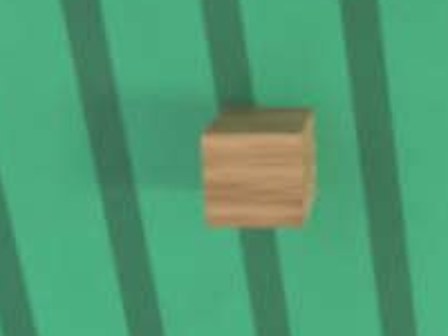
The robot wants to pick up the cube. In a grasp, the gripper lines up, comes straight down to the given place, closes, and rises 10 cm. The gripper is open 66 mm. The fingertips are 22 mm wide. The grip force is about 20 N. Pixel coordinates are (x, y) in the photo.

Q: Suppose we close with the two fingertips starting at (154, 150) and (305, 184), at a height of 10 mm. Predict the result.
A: A finger hits the cube on the way in.
